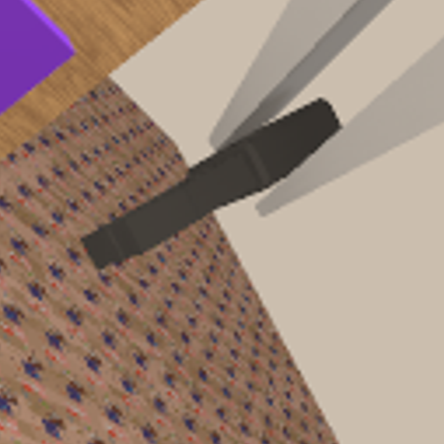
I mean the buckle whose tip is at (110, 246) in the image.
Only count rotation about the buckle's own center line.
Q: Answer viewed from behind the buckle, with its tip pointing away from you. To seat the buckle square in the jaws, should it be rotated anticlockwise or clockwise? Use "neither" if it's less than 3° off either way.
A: clockwise
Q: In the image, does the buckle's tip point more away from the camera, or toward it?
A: toward
